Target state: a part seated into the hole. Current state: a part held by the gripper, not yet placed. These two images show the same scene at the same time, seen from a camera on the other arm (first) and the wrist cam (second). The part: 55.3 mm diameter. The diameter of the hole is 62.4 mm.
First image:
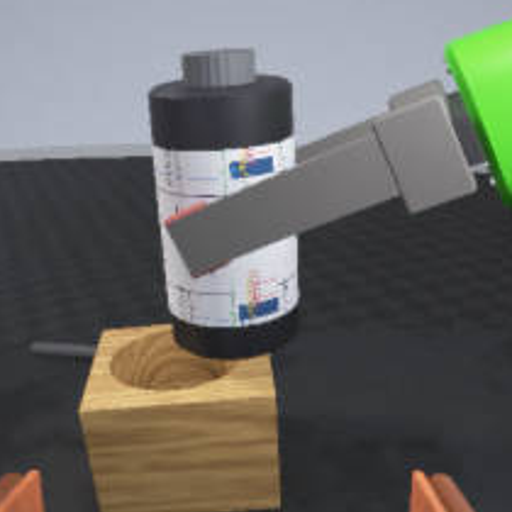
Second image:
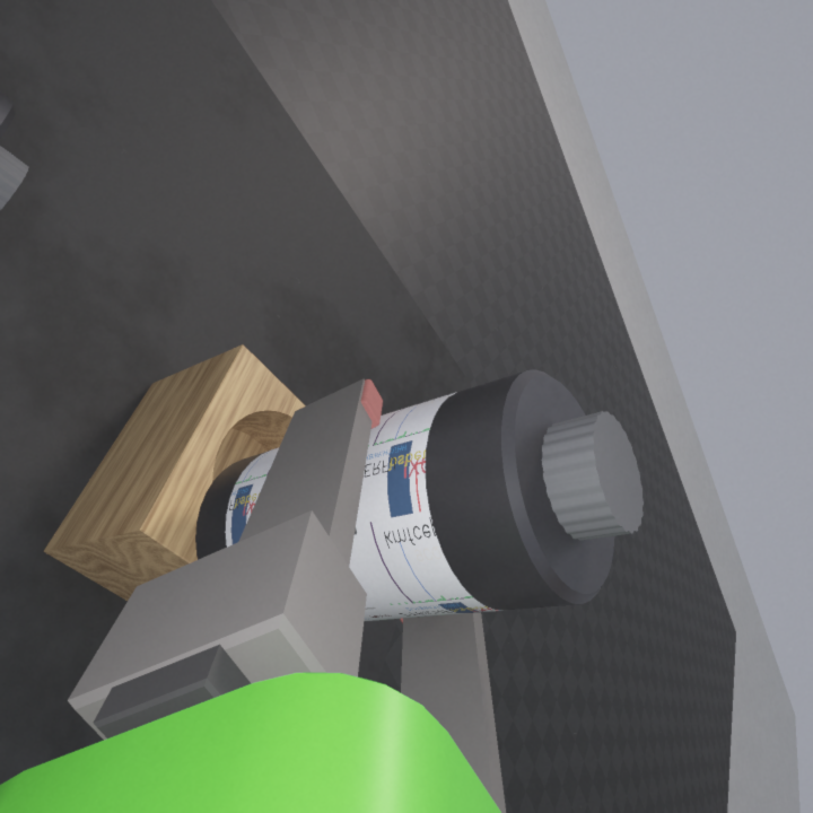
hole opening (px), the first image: x=176, y=356
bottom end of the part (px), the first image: x=235, y=332
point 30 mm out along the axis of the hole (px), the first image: x=168, y=296
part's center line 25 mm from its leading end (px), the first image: x=232, y=279
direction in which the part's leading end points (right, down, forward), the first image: [0.04, 0.83, 0.56]
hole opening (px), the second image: x=280, y=491
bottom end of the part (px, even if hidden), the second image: x=264, y=540
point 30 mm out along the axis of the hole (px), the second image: x=340, y=477
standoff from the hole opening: 14 mm
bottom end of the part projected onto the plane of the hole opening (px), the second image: x=236, y=545
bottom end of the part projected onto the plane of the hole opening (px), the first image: x=237, y=360
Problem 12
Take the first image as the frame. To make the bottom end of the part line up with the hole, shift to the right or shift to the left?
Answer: left
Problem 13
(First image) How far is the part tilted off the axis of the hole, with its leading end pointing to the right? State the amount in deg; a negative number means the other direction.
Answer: -0.2
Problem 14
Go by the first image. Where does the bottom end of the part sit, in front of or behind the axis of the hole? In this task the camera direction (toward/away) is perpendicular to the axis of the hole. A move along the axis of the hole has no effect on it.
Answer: in front
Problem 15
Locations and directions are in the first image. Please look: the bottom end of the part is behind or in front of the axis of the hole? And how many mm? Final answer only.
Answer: in front, 10 mm
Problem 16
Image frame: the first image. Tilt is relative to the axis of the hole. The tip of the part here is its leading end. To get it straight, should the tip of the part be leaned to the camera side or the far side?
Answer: Lean it 1.6° to the camera side.
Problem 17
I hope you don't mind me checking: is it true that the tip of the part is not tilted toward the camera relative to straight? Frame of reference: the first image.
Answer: Yes
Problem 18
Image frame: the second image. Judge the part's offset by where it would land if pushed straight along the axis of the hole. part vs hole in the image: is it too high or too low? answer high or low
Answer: low
